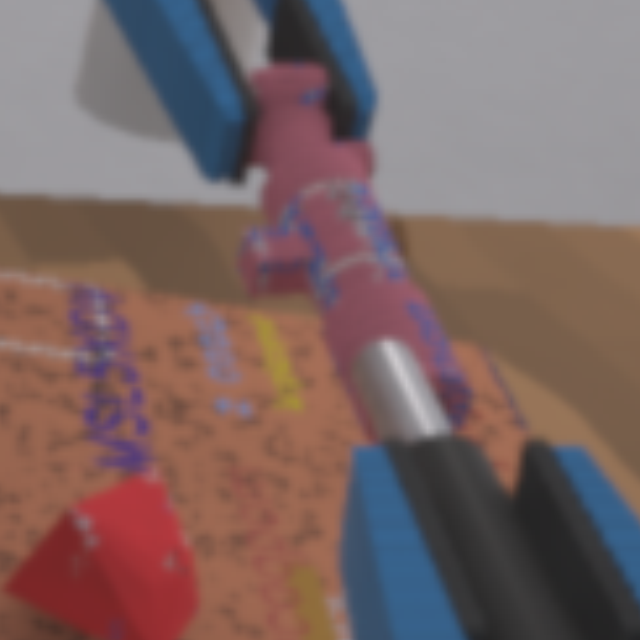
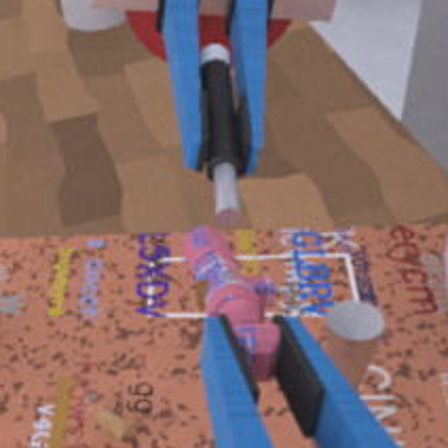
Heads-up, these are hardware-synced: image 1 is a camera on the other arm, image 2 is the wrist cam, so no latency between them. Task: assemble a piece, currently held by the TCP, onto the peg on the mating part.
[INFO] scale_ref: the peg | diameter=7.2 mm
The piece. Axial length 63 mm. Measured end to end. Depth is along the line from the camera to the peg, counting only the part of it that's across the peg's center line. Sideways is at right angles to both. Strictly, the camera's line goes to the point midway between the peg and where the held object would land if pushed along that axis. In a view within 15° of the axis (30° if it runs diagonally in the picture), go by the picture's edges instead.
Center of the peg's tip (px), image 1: [382, 367]
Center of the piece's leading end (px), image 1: [419, 415]
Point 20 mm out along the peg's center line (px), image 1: [344, 287]
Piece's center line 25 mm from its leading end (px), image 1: [352, 273]
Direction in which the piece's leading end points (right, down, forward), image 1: [0.15, 0.70, -0.70]
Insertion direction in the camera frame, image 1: [0.02, 0.49, -0.87]
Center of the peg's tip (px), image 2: [228, 216]
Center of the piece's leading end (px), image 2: [203, 245]
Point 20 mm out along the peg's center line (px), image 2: [232, 261]
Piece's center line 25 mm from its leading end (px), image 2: [222, 285]
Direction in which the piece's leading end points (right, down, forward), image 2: [-0.01, -0.48, 0.88]
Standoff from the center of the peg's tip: 3.9 mm
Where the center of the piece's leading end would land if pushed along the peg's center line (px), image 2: [202, 236]
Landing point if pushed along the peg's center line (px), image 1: [427, 432]
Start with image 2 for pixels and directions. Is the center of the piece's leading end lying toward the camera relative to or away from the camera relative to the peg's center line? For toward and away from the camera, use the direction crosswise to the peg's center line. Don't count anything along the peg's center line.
Away
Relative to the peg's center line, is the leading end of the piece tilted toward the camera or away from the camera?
Away
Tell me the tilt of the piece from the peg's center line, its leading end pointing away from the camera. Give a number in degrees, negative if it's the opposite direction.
13
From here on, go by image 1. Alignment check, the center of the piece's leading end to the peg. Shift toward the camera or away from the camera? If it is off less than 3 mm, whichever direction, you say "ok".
Toward
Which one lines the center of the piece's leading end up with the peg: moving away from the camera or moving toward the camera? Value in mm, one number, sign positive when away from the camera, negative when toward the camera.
-10.7
